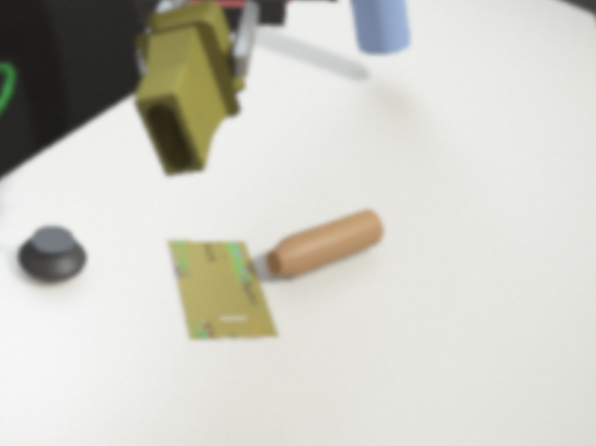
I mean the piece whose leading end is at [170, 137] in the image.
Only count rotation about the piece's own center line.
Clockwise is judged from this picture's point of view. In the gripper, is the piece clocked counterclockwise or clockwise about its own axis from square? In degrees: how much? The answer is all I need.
16° counterclockwise
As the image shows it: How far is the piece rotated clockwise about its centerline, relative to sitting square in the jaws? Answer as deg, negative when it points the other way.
-16
